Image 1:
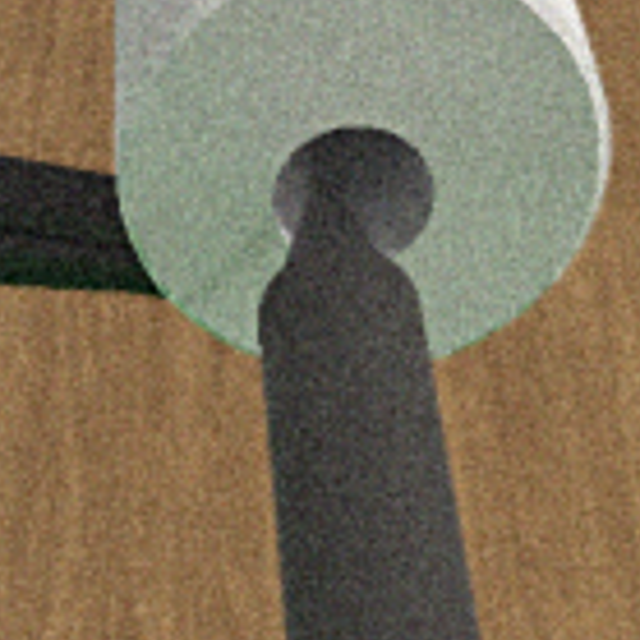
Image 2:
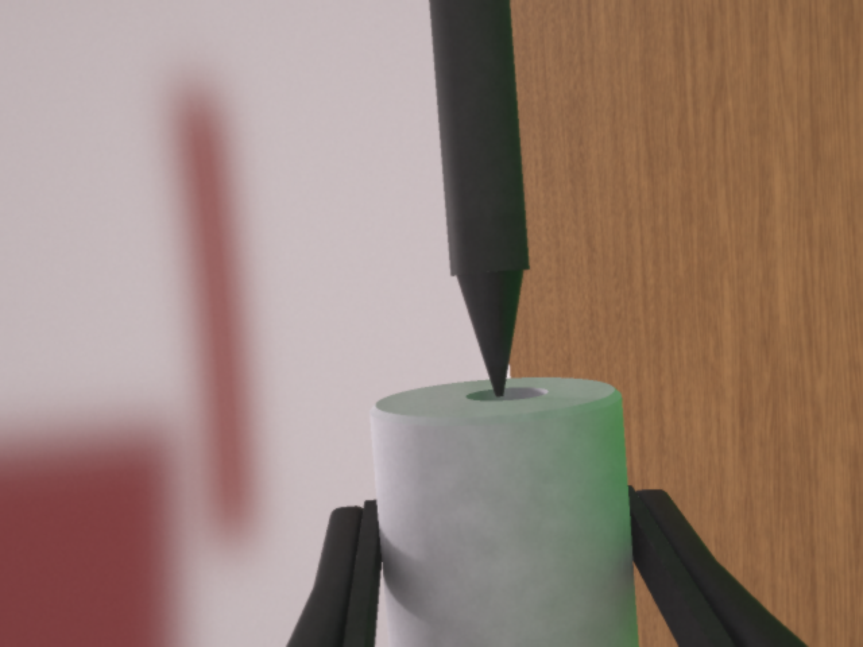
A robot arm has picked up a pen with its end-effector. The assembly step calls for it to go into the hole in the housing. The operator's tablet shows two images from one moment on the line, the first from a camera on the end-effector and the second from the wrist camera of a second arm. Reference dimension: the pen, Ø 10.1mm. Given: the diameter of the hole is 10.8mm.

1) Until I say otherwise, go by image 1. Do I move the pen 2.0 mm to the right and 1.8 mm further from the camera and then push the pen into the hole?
Yes. It's already straight, so go ahead.
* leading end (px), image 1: (320, 181)
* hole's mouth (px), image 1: (353, 198)
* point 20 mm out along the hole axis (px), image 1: (380, 373)
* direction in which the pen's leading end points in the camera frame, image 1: [-0.05, -0.67, 0.74]
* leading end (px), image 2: (499, 396)
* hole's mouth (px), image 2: (506, 393)
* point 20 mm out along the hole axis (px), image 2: (495, 241)
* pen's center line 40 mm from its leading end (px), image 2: (475, 80)
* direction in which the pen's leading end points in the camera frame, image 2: [0.08, 1.00, 0.04]
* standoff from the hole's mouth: 0.2 mm
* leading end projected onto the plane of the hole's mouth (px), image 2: (499, 397)
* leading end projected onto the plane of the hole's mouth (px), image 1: (320, 180)
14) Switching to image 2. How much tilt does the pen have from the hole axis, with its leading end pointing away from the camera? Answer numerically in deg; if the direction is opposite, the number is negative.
0
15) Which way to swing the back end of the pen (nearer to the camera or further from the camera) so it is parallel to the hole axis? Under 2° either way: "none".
none
